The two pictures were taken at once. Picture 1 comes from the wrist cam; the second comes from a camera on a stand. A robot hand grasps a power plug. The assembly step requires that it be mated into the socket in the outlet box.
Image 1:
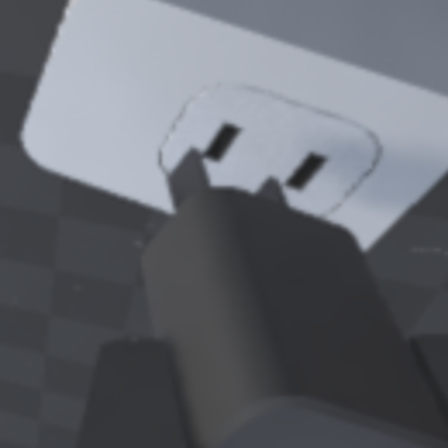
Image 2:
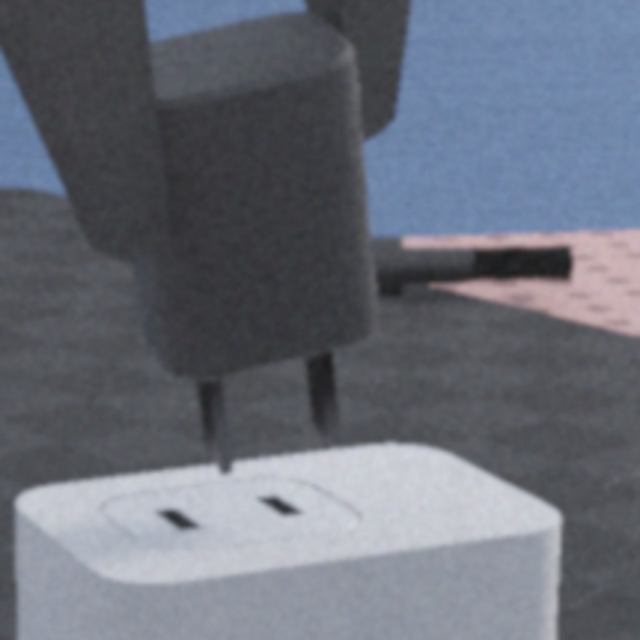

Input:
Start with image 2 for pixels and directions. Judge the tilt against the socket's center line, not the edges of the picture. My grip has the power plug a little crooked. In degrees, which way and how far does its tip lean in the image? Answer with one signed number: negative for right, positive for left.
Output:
-6.6°
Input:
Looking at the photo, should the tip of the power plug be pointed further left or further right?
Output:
It should be pointed further left.
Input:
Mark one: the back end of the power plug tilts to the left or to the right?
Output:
left
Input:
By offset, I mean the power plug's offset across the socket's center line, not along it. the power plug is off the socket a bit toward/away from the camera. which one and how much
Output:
away, 2.7 mm
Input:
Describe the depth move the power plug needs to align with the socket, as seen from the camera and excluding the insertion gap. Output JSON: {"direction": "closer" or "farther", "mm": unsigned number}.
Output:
{"direction": "closer", "mm": 2.7}
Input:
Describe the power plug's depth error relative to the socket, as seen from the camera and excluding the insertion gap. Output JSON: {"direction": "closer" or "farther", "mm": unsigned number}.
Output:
{"direction": "farther", "mm": 2.7}
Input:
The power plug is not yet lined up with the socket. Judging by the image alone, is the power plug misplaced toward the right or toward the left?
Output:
Toward the right
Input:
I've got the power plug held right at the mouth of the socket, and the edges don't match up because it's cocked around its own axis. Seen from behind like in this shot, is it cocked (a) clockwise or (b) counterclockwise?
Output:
a
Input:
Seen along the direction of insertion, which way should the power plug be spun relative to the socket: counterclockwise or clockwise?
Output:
It should be spun counterclockwise.
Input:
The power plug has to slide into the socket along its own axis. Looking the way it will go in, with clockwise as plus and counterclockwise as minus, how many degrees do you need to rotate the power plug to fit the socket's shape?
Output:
-9.7°
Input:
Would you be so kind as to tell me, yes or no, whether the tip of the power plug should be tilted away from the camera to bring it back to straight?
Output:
No
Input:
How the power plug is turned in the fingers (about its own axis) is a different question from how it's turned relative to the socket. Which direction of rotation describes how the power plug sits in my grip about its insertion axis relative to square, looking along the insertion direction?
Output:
Clockwise
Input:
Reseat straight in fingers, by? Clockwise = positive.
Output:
-27.0°
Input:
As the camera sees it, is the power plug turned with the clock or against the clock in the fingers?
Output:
with
